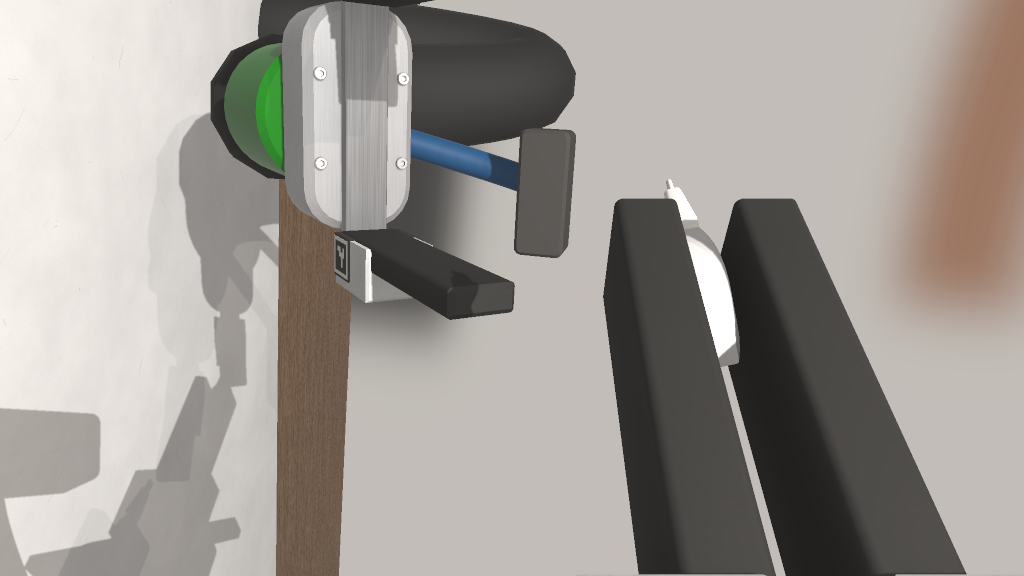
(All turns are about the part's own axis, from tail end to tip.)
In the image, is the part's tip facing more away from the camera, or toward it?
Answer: Away
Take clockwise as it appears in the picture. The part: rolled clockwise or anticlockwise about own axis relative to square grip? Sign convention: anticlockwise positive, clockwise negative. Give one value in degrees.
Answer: 17.8
